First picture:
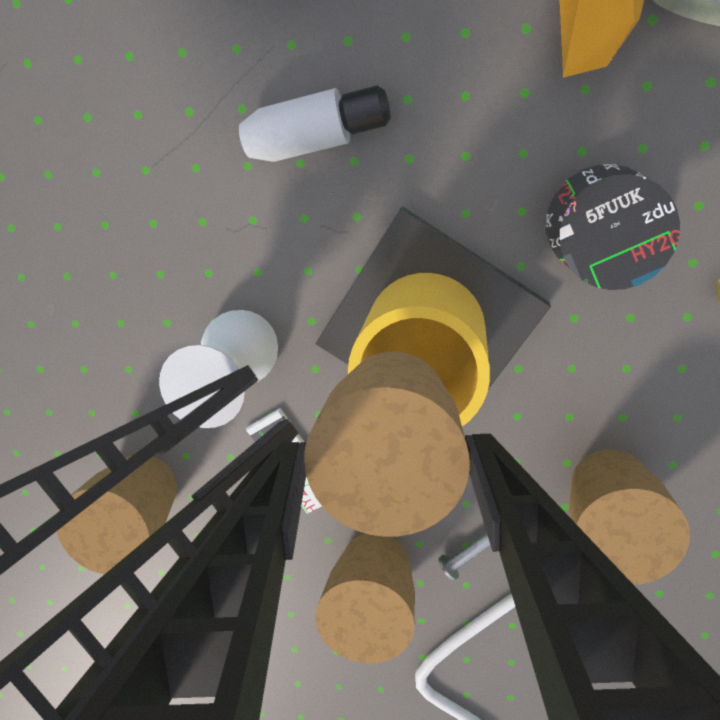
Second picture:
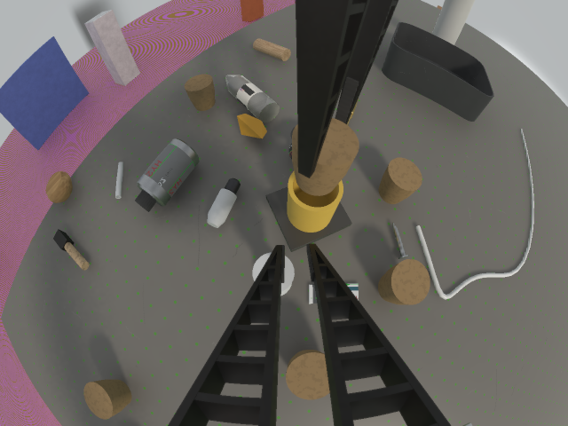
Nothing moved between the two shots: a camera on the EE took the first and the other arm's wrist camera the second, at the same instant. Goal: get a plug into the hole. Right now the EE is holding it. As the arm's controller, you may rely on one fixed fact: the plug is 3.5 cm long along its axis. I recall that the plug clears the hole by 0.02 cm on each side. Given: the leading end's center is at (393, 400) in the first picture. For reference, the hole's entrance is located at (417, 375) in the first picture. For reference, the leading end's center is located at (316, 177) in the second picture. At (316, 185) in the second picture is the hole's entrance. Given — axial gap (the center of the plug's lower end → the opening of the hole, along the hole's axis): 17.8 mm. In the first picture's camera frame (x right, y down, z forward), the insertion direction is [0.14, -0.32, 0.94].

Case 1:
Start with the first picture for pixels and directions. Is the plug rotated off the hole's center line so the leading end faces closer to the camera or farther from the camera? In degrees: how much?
Farther, 1°
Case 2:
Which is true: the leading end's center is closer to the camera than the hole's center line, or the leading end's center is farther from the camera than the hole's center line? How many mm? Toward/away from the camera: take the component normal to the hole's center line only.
Farther, 1.3 mm
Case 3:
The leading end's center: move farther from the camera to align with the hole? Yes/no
No
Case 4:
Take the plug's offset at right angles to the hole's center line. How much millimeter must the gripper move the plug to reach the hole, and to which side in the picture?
4.8 mm to the right
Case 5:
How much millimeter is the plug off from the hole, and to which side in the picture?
4.8 mm to the left
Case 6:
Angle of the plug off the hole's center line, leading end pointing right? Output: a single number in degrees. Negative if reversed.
-3
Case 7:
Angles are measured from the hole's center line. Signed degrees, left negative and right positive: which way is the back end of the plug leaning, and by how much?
+3°
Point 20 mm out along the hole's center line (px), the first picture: (413, 402)
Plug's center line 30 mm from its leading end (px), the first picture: (387, 453)
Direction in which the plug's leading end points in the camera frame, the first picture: [0.09, -0.32, 0.94]
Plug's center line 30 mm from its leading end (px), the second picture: (324, 145)
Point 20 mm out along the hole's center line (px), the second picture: (320, 169)
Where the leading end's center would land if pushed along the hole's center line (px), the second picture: (313, 191)
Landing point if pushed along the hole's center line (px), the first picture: (399, 375)
